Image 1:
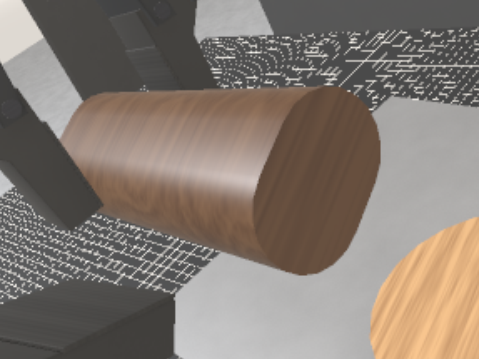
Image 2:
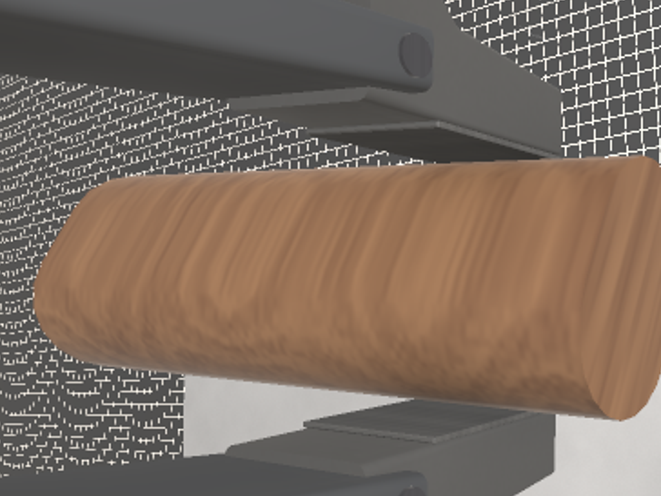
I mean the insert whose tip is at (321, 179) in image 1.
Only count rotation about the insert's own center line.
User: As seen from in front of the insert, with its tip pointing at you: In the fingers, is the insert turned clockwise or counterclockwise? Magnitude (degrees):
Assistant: counterclockwise, 27°
